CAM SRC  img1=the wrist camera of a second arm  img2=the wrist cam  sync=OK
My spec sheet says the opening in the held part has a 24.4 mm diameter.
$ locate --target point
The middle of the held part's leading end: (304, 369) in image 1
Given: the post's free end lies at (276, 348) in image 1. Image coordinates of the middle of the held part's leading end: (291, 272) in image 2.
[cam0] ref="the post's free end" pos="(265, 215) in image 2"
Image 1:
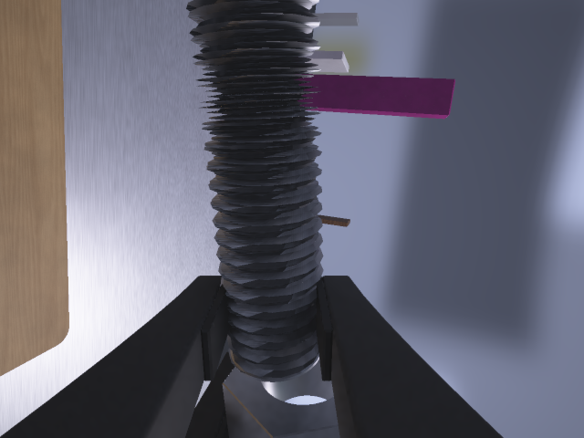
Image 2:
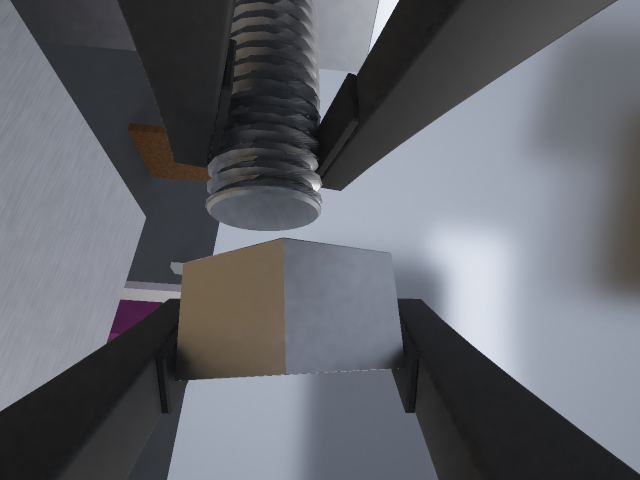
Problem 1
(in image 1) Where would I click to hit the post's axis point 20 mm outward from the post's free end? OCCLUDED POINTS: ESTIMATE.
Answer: (280, 407)
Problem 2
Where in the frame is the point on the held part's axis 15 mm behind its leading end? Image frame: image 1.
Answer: (306, 413)
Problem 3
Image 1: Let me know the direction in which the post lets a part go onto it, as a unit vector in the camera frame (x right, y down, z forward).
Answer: [-0.04, -0.94, -0.34]
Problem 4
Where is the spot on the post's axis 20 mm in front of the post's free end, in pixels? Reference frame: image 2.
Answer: (263, 314)
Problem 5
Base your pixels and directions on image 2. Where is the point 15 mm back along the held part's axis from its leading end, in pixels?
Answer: (293, 345)
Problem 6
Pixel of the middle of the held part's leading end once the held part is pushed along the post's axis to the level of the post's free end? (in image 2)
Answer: (291, 224)
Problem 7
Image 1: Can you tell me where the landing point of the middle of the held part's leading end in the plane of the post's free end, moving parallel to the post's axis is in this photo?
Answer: (303, 336)
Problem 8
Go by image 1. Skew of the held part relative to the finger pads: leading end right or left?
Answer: left
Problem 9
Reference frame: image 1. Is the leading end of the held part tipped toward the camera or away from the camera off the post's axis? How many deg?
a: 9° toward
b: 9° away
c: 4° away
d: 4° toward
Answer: c
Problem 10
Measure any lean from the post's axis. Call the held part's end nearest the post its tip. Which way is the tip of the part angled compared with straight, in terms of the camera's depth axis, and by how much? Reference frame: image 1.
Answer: Away from the camera, 4°
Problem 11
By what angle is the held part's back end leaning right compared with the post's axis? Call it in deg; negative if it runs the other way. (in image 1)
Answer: 0
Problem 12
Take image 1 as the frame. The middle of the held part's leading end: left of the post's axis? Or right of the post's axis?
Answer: right
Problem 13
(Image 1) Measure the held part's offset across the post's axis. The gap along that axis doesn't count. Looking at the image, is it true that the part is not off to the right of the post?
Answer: No
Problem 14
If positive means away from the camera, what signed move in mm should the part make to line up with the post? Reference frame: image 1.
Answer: -3.7 mm
